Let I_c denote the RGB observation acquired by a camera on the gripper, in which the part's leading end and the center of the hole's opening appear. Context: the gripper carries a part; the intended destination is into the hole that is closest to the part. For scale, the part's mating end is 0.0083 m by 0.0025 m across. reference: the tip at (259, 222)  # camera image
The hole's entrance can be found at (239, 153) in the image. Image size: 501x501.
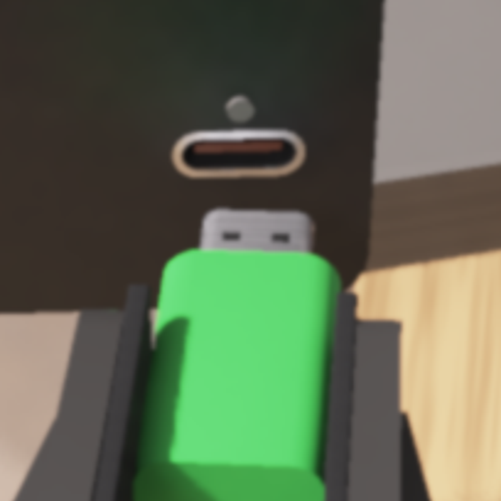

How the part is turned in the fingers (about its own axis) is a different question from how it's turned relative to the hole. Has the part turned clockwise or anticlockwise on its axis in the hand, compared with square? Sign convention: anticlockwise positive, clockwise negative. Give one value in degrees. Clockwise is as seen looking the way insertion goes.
0
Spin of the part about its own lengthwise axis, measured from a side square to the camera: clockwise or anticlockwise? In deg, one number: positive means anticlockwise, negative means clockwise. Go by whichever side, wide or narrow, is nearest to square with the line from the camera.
5
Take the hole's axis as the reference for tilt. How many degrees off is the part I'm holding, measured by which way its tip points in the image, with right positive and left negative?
8°
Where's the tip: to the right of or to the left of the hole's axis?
Right
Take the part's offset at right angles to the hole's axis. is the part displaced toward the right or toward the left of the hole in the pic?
toward the right
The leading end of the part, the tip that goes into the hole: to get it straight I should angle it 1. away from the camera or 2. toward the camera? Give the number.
2
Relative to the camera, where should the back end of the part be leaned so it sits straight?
Away from the camera
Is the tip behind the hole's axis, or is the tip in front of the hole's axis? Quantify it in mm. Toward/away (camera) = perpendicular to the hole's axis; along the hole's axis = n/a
3.6 mm behind
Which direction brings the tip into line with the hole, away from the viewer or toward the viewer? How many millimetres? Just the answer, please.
3.6 mm toward
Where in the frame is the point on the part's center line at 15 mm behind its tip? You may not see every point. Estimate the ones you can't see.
(244, 355)
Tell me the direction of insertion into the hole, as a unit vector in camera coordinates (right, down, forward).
[-0.09, -0.52, 0.85]
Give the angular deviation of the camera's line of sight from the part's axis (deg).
38
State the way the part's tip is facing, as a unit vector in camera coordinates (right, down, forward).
[0.05, -0.50, 0.86]
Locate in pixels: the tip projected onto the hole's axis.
(242, 186)
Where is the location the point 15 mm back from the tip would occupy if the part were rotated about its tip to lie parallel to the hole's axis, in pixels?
(274, 358)
